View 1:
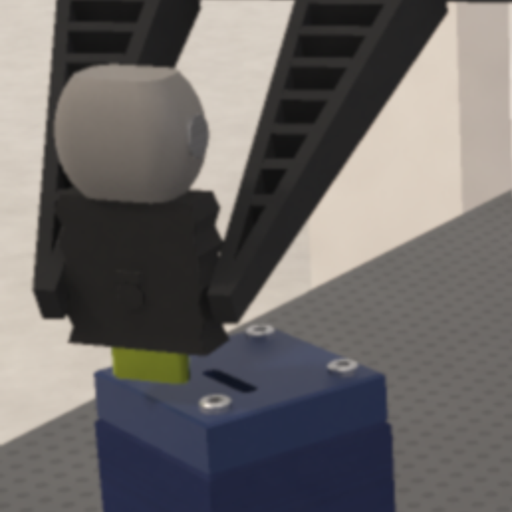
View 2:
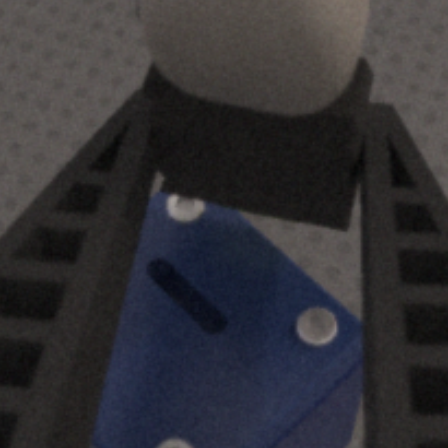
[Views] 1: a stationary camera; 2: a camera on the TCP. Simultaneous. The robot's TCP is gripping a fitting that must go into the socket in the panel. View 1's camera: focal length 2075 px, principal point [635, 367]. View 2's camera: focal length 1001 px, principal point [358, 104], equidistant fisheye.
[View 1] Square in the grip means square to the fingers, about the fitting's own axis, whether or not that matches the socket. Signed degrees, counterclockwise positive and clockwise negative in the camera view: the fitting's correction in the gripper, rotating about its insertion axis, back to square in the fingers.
10°
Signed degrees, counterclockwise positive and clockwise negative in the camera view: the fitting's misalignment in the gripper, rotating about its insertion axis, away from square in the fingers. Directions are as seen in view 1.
-10°
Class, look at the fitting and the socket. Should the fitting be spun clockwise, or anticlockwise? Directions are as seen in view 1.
clockwise
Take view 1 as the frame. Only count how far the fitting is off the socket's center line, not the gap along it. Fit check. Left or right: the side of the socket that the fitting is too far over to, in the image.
Left
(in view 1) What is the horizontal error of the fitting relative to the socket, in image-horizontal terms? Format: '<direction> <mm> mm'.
left 13.4 mm
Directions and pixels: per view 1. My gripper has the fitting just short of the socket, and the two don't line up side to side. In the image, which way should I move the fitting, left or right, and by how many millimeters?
Right, 13.4 mm
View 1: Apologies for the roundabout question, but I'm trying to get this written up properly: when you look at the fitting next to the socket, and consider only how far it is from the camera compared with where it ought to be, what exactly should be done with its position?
Move it farther from the camera
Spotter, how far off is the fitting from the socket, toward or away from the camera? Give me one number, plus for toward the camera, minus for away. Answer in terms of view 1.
+8.8 mm
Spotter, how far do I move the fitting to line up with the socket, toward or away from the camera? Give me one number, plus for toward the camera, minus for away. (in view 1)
-8.8 mm
